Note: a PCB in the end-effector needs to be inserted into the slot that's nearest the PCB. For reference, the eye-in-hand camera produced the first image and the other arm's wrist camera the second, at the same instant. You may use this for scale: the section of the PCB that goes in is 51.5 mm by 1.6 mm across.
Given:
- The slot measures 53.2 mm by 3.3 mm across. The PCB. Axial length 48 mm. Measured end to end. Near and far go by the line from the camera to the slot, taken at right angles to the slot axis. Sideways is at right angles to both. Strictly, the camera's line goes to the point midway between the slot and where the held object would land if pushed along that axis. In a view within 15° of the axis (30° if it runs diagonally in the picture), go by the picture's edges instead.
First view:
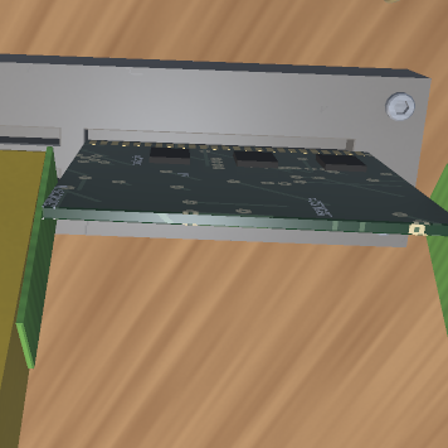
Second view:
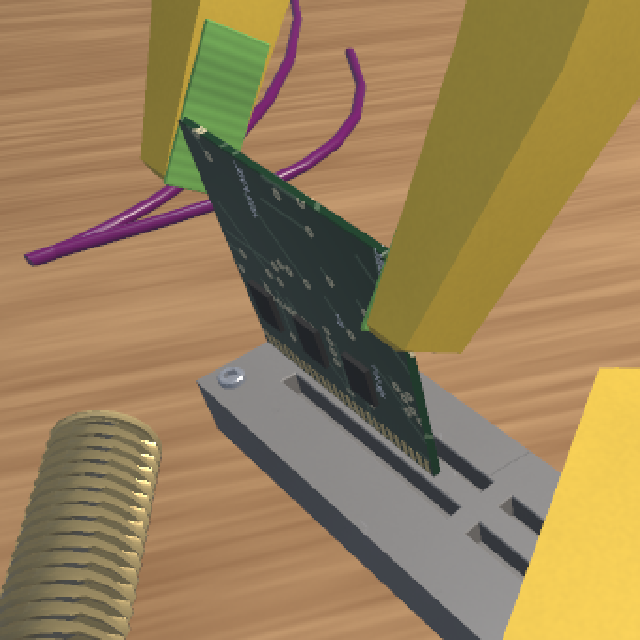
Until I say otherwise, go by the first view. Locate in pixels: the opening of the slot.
(219, 143)
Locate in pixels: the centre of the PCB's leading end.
(226, 150)
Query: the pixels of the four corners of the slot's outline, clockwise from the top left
(85, 129), (354, 139), (352, 156), (84, 146)
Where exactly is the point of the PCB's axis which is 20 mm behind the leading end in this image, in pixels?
(234, 173)
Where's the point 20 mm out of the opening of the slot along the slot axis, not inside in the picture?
(227, 168)
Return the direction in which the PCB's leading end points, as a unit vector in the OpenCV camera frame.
[0.03, -0.26, 0.96]
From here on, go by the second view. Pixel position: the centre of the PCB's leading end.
(348, 402)
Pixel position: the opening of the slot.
(364, 439)
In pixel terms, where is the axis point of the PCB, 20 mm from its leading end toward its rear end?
(321, 323)
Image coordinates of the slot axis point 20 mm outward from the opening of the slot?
(344, 365)
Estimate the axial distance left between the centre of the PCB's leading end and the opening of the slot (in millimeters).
11
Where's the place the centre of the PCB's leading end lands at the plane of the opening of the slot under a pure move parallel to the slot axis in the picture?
(359, 441)
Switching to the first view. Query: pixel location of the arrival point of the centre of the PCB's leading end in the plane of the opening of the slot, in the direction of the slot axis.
(221, 137)
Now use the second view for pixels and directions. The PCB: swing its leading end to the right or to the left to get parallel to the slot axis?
left
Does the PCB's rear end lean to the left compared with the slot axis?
yes
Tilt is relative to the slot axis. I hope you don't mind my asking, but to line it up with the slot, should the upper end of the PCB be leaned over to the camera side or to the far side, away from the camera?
Far side
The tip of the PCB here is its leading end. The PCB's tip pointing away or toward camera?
away
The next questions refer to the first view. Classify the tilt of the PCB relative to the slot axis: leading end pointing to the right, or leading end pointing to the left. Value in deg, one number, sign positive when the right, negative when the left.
1
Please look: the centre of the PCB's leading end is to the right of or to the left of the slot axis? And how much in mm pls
0 mm
